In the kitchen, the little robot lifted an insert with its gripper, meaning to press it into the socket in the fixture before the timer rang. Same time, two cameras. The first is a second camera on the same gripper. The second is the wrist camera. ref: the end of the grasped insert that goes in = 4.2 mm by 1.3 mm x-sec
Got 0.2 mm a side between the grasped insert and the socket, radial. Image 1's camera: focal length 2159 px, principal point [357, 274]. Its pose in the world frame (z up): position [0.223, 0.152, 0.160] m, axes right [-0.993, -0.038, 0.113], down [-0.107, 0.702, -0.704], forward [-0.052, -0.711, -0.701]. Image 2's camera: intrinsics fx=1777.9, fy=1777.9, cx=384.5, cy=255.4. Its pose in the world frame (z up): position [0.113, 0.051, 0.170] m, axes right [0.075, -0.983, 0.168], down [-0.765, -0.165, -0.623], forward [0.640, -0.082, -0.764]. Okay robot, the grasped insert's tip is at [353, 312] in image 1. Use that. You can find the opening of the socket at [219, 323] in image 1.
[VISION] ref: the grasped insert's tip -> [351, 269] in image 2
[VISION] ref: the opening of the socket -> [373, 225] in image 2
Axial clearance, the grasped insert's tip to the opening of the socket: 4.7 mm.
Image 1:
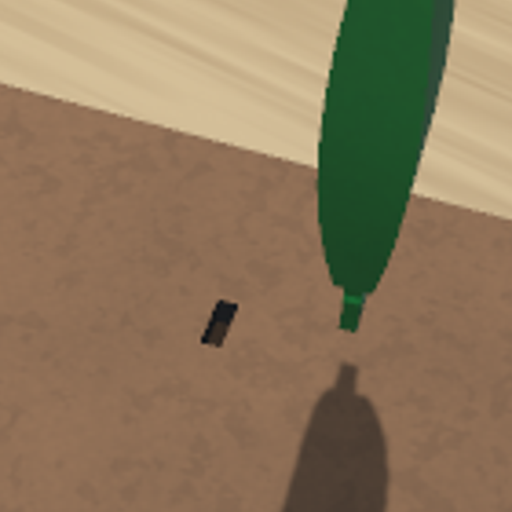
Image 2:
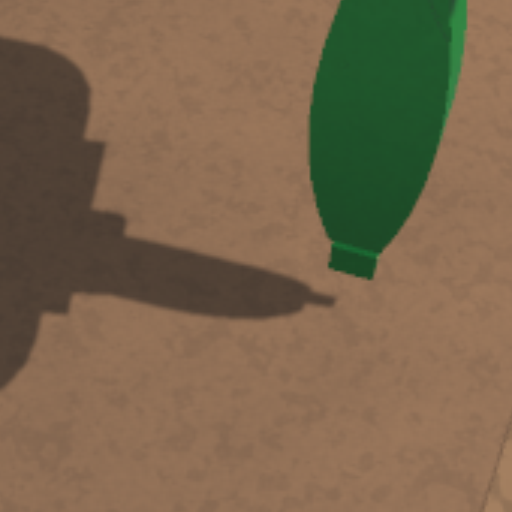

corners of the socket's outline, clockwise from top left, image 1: [218, 299], [239, 304], [220, 348], [199, 342]
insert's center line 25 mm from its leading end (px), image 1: [390, 58]
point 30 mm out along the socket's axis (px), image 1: [239, 34]
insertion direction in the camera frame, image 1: [-0.09, 0.65, 0.76]
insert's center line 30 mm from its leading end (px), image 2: [398, 25]
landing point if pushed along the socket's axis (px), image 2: [347, 302]
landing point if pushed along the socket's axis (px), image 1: [347, 351]
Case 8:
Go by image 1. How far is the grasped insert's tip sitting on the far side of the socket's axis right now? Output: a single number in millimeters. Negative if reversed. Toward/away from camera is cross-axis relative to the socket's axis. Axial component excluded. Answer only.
-1.5
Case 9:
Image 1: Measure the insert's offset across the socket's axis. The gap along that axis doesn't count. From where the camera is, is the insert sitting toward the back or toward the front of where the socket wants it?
front
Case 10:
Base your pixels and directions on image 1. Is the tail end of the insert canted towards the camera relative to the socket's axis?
no
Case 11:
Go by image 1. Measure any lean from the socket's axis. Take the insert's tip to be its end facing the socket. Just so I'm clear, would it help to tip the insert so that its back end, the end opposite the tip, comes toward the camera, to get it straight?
Yes
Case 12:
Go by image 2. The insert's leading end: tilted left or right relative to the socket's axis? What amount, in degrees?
left, 3°
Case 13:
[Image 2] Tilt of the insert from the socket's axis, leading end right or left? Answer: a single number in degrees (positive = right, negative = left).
-3
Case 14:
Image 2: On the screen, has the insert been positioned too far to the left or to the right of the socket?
It has been positioned too far to the left.
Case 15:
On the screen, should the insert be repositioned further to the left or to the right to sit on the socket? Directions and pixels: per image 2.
It should be repositioned further to the right.
